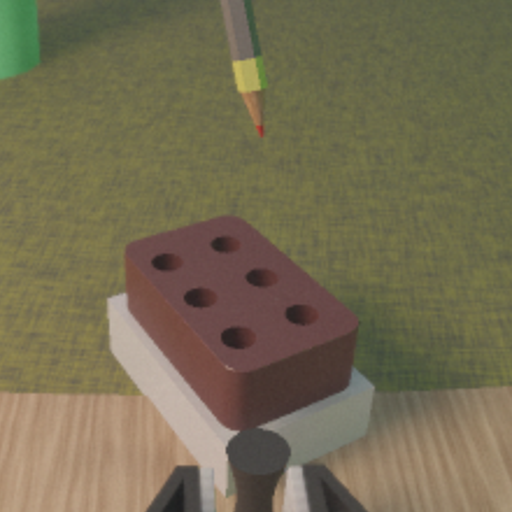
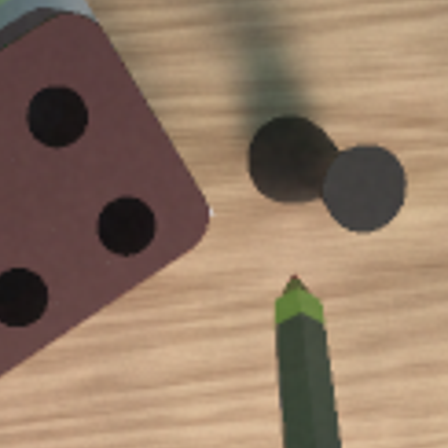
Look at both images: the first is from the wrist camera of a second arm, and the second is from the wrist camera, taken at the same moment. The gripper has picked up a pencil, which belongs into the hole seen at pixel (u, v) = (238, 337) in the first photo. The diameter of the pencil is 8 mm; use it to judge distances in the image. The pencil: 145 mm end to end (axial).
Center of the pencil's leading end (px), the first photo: [262, 136]
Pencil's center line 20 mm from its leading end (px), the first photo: [248, 64]
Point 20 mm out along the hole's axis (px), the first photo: [240, 287]
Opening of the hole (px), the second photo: [126, 226]
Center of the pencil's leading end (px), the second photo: [293, 276]
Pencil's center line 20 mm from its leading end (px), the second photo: [299, 332]
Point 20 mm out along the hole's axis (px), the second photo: [150, 243]
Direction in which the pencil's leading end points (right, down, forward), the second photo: [-0.04, -0.45, 0.89]
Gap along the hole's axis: 76.7 mm
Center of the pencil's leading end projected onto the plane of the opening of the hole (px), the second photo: [172, 204]
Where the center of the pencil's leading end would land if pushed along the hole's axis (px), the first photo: [251, 355]
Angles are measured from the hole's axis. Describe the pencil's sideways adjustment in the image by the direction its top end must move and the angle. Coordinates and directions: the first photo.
Right, 13.0°
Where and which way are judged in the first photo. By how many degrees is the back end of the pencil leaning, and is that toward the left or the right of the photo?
13.0°, toward the left.
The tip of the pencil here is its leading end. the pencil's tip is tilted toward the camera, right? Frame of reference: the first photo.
yes
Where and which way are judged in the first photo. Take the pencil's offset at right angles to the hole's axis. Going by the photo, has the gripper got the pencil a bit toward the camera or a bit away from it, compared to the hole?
A bit toward the camera, 9.1 mm.
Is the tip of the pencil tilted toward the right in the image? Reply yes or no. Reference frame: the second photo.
yes
